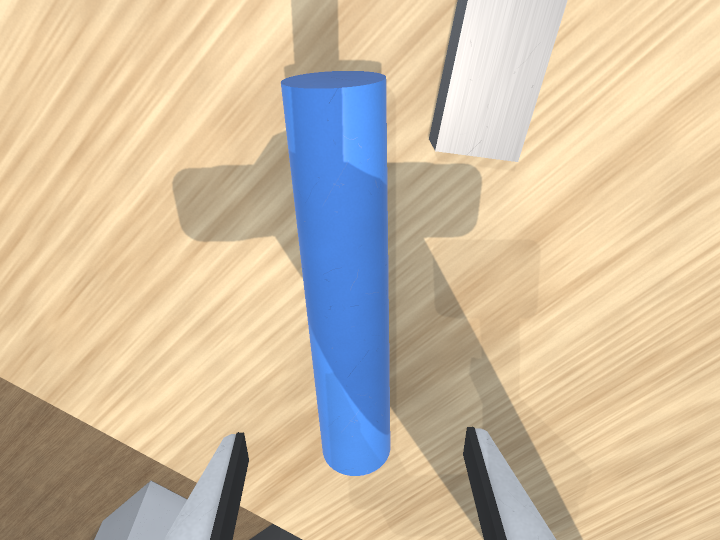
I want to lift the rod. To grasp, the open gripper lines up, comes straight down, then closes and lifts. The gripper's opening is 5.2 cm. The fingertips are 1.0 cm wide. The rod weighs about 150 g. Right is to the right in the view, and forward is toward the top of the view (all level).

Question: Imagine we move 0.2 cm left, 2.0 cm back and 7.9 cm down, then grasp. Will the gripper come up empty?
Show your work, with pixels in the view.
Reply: Open fingertips: [282, 318] and [412, 315]
Their height above the table: 2.8 cm
Way in: clear.
The fingers overlap it by 0.6 cm from their tips.
They meet a corner or a slope.
That's too steep for friction to hold.
Answer: Yes

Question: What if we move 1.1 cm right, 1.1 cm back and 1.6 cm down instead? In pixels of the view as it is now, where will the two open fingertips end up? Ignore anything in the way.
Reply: [301, 426] and [487, 422]

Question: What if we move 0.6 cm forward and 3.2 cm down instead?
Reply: [264, 340] and [443, 336]

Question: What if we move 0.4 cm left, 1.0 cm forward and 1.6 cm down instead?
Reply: [236, 368] and [437, 364]

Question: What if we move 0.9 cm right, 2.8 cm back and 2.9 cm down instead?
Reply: [302, 430] and [464, 426]
